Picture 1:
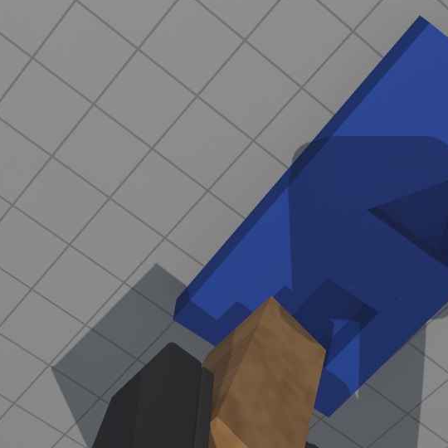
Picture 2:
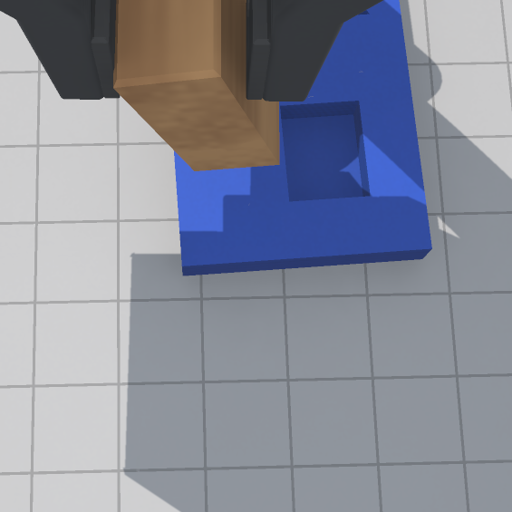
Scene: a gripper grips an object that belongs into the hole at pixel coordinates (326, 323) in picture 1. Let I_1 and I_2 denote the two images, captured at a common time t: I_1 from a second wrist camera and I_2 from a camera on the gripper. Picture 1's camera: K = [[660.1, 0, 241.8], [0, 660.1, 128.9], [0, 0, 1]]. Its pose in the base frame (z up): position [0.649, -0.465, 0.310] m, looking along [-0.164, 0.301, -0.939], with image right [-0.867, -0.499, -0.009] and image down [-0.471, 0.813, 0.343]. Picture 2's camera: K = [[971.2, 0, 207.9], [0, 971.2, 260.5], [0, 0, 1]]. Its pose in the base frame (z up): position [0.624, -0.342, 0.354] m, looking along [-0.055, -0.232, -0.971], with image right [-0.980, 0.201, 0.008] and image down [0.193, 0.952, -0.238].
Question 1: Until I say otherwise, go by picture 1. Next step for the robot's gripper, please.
Swing the object's tail end 12° to the right and 11° further from the camera, pivoting on its tip. Twist it 5° anticlockwise, as seen from its tail end. Move the object 12.3 mm to the right and 10.9 mm further from the camera. Then slide it straight in.
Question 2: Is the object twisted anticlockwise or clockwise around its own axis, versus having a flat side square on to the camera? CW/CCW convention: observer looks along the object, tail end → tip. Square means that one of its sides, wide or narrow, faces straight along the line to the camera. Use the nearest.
Clockwise
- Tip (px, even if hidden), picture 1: (266, 350)
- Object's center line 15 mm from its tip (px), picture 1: (248, 397)
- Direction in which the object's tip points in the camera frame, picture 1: [0.23, -0.18, 0.95]
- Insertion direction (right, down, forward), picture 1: [0.01, -0.34, 0.94]
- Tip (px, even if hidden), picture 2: (237, 116)
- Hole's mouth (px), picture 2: (324, 150)
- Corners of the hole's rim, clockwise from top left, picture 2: (279, 105), (358, 100), (370, 196), (289, 201)
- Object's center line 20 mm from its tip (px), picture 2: (203, 67)
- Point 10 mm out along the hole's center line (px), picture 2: (331, 129)
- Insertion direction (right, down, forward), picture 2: [-0.01, 0.24, 0.97]
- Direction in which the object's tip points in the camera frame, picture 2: [0.26, 0.20, 0.94]
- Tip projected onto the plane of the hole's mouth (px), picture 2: (233, 160)
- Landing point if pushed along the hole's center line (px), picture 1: (264, 286)
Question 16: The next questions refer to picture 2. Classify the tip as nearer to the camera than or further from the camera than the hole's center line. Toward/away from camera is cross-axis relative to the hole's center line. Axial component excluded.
Nearer
